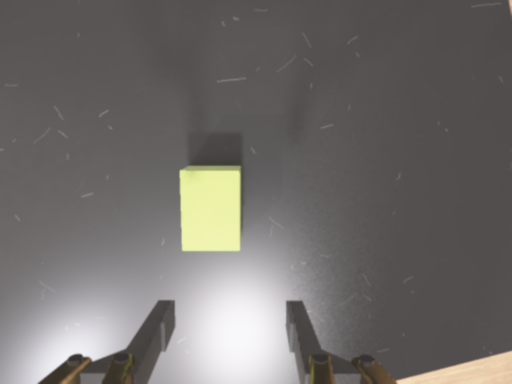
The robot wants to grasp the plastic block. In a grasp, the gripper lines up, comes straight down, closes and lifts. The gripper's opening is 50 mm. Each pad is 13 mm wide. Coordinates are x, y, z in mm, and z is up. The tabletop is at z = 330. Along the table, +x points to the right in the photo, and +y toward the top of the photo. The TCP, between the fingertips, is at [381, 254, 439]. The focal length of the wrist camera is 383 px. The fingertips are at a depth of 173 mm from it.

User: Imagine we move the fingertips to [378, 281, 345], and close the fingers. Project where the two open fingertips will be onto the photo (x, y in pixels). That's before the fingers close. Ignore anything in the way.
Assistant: [197, 210] and [270, 211]

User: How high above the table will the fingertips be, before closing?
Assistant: 15 mm

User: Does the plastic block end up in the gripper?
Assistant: No.
